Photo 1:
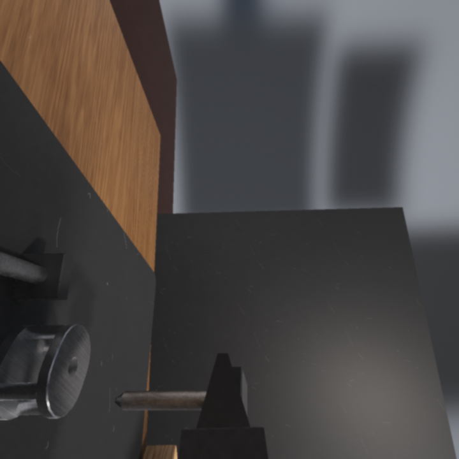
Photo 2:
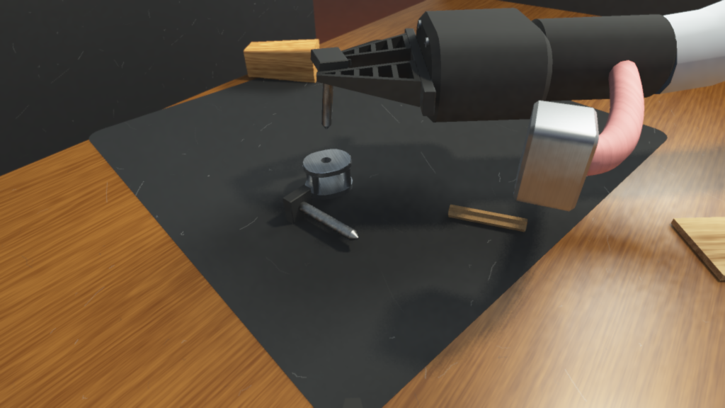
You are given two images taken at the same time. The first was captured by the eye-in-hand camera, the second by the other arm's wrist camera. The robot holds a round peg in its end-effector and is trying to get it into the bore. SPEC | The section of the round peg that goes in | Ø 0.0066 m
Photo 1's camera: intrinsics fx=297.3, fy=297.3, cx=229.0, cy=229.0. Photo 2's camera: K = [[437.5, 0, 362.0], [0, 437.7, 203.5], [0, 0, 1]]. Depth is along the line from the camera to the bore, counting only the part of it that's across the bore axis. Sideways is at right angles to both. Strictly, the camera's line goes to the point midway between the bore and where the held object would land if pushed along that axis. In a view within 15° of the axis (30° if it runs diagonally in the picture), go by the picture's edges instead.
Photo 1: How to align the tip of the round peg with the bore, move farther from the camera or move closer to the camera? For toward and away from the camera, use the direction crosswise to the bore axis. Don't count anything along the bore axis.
Closer
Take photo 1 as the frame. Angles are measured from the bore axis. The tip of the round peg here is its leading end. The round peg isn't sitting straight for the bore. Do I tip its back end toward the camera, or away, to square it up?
Away
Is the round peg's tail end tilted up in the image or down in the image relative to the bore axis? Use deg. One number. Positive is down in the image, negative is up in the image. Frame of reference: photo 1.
1
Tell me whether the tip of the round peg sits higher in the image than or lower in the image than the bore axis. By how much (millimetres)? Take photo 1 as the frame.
Lower, 12 mm
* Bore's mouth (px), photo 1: (73, 366)
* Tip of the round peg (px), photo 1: (115, 400)
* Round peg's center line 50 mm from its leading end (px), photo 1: (240, 399)
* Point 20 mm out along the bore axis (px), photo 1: (126, 365)
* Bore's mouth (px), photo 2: (326, 160)
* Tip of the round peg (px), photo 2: (326, 128)
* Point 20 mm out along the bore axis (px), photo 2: (323, 132)
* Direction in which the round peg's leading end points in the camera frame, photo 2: [-0.09, 0.71, 0.70]
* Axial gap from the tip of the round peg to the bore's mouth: 13 mm
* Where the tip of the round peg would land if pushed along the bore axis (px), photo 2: (327, 145)
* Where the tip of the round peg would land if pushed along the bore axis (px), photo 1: (82, 401)
